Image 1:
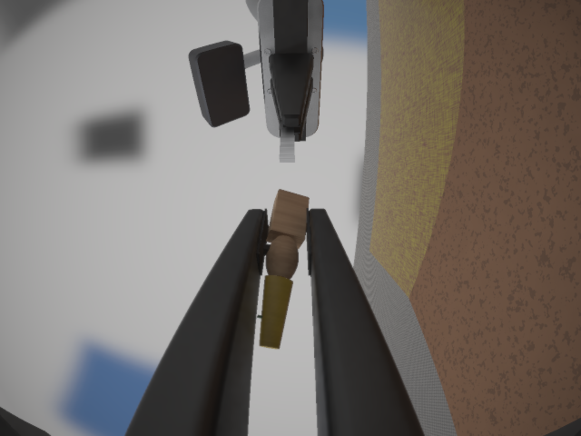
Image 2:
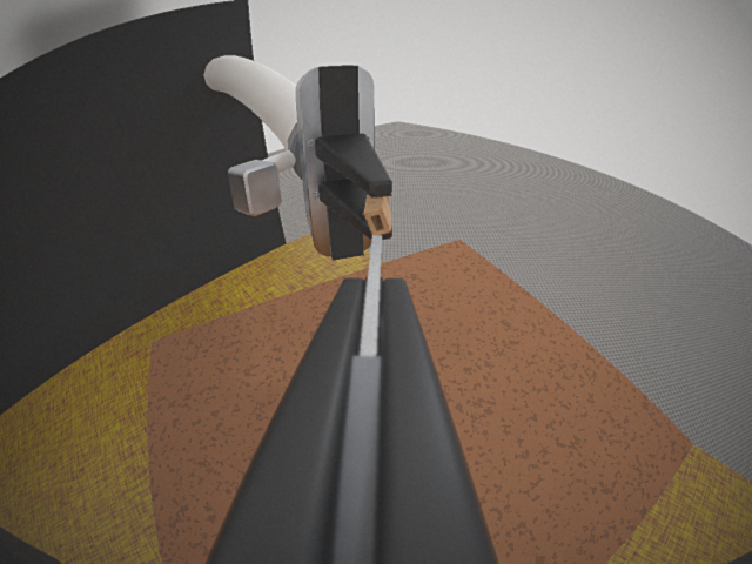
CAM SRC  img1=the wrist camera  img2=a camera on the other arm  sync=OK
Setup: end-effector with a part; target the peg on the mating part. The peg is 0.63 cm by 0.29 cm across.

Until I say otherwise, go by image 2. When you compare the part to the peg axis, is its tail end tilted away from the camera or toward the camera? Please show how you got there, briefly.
Leading end at [377, 222]
20 mm back along its center line: [379, 200]
If it were straight, that would be at [379, 205]
The difference has a component of 5.5 px toward the camera
At about 2.17 px/mm, that's 5.5 / 2.17 = 2.5 mm
Its tail end leans asin(2.5 / 20) = 7° that way, so its leading end points away from the camera
=> toward
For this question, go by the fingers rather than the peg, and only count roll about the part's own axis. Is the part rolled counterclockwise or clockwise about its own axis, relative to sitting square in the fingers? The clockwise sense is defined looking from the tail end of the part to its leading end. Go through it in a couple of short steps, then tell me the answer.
Across its leading end, its midline runs from [368, 225] to [387, 220]
Square in the fingers, that would run from [367, 223] to [387, 222]
So it's rolled about 18° clockwise
=> clockwise
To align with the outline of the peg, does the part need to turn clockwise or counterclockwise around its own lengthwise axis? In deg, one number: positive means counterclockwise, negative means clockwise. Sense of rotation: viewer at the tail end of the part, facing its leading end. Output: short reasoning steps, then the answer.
Across its leading end, its midline runs from [368, 225] to [387, 220]
Matched to the peg, that would run from [367, 223] to [387, 222]
So it's rolled about 18° clockwise
=> 18
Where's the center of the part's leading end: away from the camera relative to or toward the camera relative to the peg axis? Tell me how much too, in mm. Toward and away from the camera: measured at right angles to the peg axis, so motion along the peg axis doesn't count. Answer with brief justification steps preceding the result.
Image 2: leading end at [377, 222], peg at [377, 244]
Image 1: leading end at [291, 199], peg at [287, 159]
Let g be the gap along the axis, d the offset away from image 2's camera, and s the offset to the right in image 2
s ≈ -0.5 mm
In image 2 it looks 8.3 mm out along the axis: 0.44 g - 0.9 d - 0.01 s = 8.3
In image 1 it looks 13.6 mm out along the axis: 0.63 g - 0.11 d + 0.77 s = 13.6
Solving: g = 22.5 mm, d = 1.8 mm
=> away, 1.8 mm
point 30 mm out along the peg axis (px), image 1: [286, 218]
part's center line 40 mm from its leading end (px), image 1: [274, 314]
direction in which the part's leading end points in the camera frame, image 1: [0.10, -0.80, 0.59]
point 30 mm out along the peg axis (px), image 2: [379, 211]
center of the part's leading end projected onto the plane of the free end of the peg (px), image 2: [375, 249]
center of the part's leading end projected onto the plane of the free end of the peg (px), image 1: [291, 158]
